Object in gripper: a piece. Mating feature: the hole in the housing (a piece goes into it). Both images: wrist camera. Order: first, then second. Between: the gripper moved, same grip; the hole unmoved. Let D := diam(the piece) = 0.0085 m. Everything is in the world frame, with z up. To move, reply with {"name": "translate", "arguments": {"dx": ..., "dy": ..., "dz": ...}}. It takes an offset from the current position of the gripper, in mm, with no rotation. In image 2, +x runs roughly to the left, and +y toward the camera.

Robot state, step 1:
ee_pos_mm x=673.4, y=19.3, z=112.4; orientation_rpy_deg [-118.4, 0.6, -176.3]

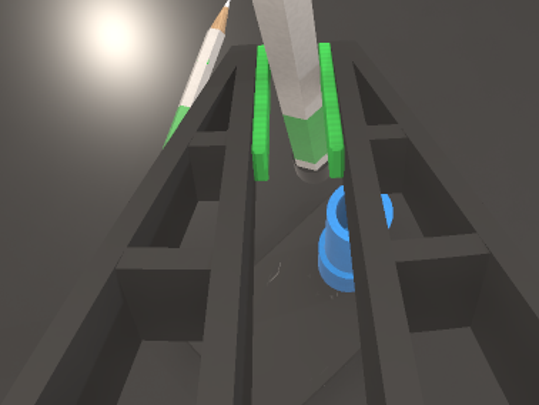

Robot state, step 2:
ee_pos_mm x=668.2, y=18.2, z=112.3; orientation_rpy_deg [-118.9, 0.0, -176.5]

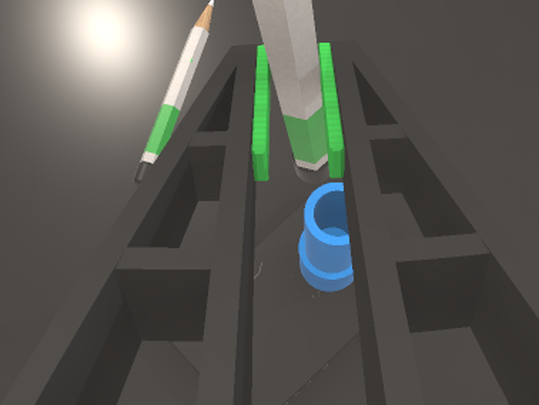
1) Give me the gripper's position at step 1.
x=673.4, y=19.3, z=112.4
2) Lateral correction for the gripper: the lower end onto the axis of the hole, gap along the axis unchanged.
{"name": "translate", "arguments": {"dx": -6.4, "dy": 2.1, "dz": 0.0}}
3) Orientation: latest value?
[-118.9, 0.0, -176.5]
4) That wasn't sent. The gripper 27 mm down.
{"name": "translate", "arguments": {"dx": 0.0, "dy": 0.0, "dz": -27.0}}
